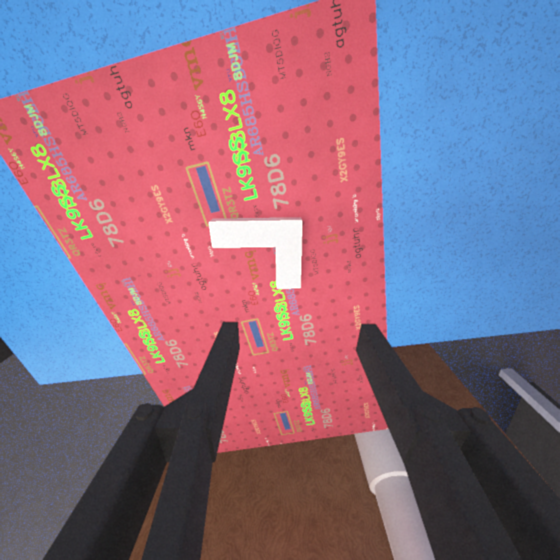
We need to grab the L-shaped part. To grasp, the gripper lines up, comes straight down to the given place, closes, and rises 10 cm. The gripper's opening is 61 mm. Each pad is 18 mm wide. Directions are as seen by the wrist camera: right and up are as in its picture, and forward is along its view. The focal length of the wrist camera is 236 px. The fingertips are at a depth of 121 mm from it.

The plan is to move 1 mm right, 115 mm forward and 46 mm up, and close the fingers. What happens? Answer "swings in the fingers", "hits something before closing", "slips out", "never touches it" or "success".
never touches it
